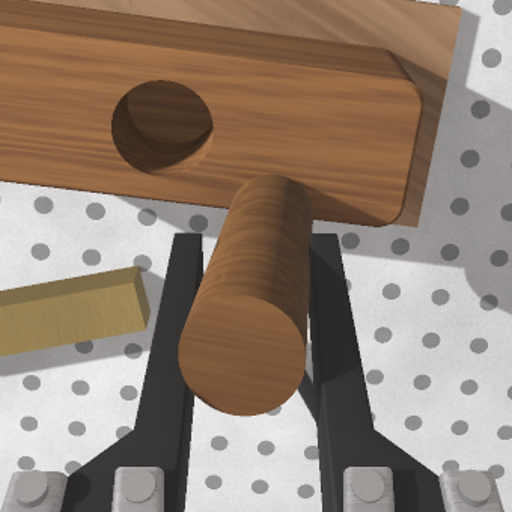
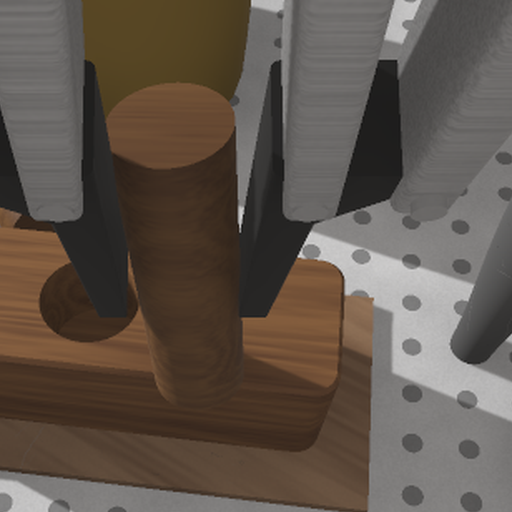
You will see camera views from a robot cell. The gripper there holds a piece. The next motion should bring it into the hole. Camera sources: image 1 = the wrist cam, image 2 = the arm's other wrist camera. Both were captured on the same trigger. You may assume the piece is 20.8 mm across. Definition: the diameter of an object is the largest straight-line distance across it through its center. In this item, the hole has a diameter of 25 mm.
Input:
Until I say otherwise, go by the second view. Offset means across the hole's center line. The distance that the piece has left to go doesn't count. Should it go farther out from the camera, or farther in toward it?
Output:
Farther out from the camera, 24 mm.
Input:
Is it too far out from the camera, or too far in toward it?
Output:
Too far in toward the camera, 24 mm.
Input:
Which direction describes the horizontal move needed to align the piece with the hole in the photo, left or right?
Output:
Left
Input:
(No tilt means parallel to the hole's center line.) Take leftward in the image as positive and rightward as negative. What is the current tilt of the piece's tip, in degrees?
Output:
-5°
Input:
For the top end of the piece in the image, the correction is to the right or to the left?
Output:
right
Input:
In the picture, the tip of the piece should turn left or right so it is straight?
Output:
left
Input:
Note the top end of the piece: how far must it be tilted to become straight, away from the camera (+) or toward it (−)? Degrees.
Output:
-7°
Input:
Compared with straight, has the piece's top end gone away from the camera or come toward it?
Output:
Away
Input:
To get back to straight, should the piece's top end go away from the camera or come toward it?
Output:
Toward
